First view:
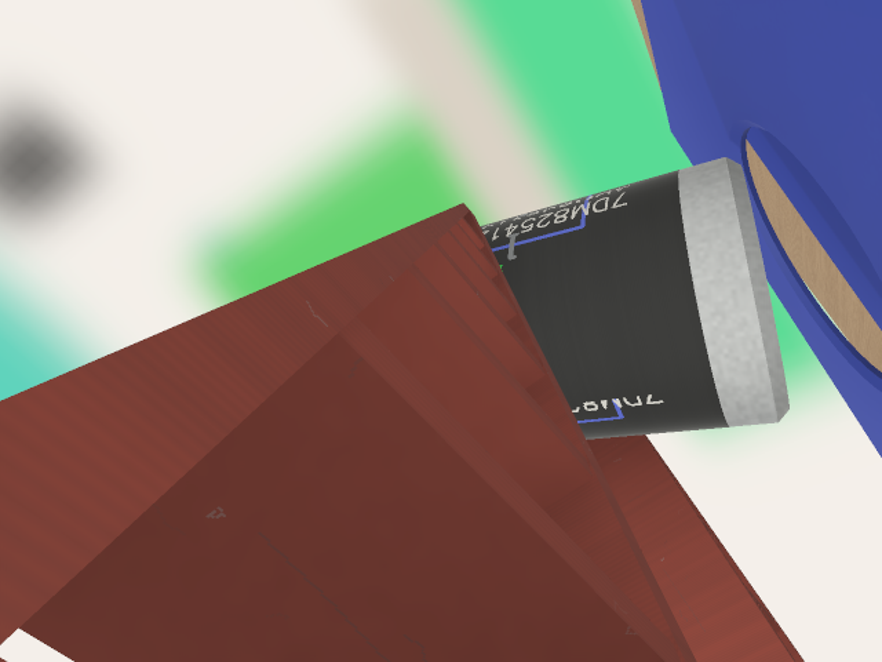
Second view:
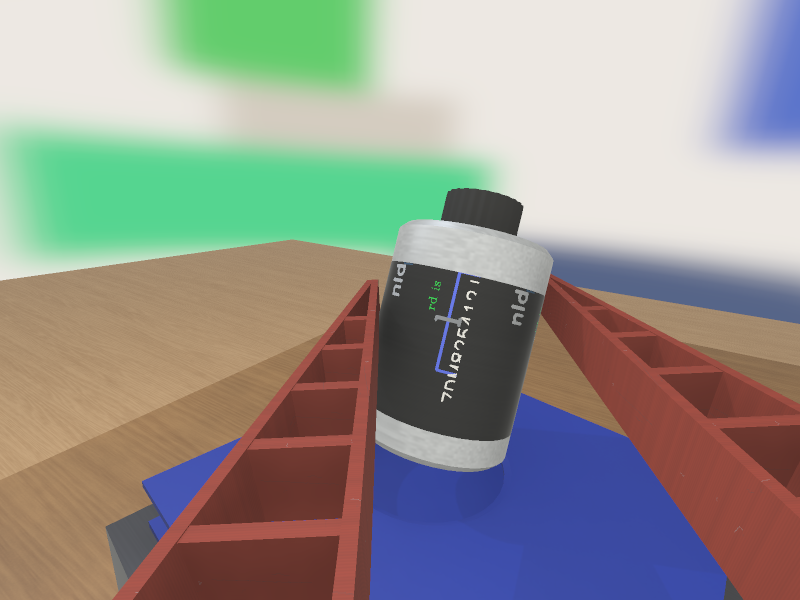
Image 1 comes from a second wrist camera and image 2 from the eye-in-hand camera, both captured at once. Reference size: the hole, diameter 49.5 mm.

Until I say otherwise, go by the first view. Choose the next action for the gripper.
Swing the held container's tail end 17° down in the image and 7° closer to the camera, pivoting on its leading end. Shift the held container 1.4 mm farther from the camera. Then slide it straight in.
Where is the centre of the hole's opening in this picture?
[809, 258]
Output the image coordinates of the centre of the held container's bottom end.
[764, 286]
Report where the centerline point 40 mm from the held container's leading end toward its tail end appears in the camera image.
[545, 326]
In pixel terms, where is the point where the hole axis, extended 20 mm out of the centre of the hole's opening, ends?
[696, 313]
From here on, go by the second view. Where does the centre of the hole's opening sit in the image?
[425, 455]
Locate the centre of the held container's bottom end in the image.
[427, 436]
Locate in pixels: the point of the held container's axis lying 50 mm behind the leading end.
[465, 279]
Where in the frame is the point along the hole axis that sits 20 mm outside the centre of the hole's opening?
[430, 400]
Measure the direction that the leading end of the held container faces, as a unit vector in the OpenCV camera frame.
[-0.23, 0.97, 0.03]
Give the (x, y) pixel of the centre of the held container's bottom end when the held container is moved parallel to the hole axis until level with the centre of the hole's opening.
[425, 459]
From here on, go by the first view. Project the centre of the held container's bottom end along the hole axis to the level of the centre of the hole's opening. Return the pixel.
[814, 262]
